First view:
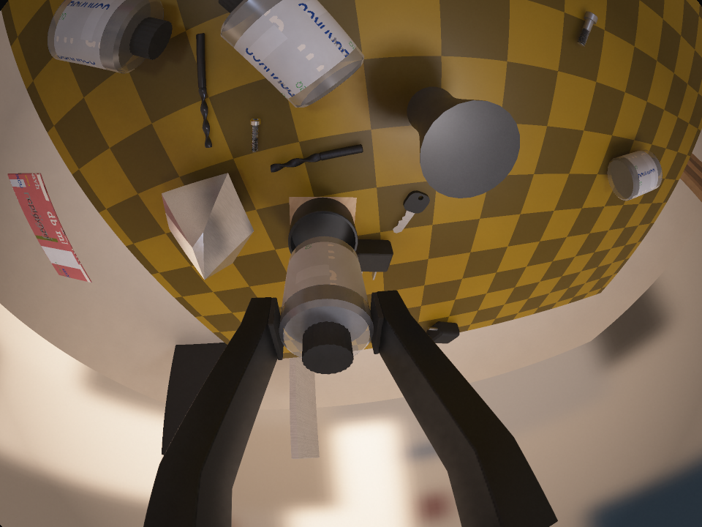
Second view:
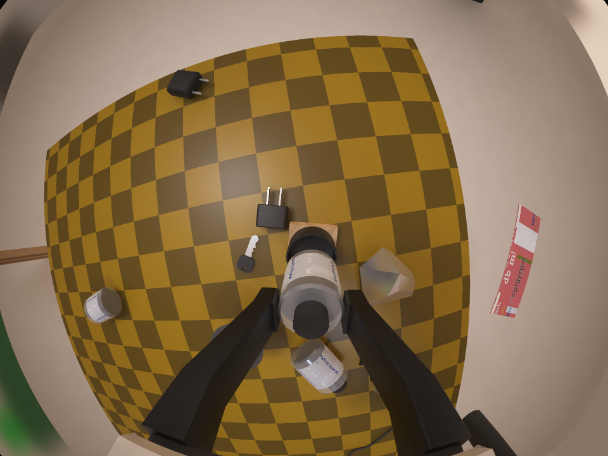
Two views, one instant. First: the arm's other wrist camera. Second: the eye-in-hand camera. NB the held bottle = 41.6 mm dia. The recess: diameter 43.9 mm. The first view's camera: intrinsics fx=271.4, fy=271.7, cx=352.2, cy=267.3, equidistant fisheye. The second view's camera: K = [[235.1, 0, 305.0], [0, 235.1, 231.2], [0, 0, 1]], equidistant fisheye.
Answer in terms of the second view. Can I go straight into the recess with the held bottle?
Yes. It's lined up and straight, so slide it straight in.

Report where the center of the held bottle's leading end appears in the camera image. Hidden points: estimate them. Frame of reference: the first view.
(323, 266)

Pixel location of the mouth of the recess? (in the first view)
(323, 243)

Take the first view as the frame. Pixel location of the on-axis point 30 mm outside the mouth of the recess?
(324, 269)

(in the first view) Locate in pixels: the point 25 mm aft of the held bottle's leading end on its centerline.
(324, 293)

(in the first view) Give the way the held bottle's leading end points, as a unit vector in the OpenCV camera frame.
[-0.11, -0.57, 0.82]

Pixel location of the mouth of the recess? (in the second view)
(311, 258)

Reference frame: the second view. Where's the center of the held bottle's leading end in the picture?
(311, 271)

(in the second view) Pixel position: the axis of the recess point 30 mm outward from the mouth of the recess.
(310, 273)

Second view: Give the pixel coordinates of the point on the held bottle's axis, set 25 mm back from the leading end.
(311, 288)

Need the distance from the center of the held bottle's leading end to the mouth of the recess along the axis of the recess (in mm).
26

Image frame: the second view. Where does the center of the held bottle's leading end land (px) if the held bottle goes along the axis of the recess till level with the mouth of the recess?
(311, 258)

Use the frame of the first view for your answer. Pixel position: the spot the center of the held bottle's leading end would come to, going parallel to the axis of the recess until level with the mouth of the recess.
(322, 243)

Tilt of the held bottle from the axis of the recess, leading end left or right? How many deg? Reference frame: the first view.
1° right
